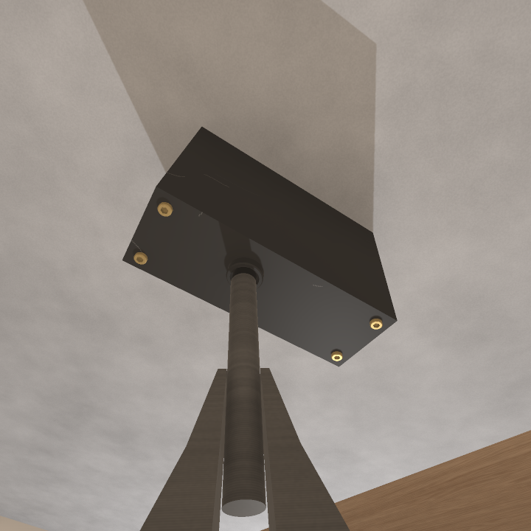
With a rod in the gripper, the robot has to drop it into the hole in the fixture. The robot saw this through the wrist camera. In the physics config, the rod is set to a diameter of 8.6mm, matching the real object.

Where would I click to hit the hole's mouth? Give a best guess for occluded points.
[244, 278]
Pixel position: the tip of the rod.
[243, 283]
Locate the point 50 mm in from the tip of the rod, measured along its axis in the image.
[243, 422]
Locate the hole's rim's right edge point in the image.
[256, 280]
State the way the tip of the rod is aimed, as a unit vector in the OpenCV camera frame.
[-0.04, -0.60, 0.80]
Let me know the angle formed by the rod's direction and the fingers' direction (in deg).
23 degrees
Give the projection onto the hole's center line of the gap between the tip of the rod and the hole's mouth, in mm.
2.6 mm
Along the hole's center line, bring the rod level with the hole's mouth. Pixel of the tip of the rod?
[244, 278]
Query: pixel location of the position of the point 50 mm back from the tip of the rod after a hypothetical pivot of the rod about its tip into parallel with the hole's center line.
[214, 420]
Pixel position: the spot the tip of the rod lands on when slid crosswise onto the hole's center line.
[243, 283]
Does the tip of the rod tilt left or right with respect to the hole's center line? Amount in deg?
left, 8 degrees
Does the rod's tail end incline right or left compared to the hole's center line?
right
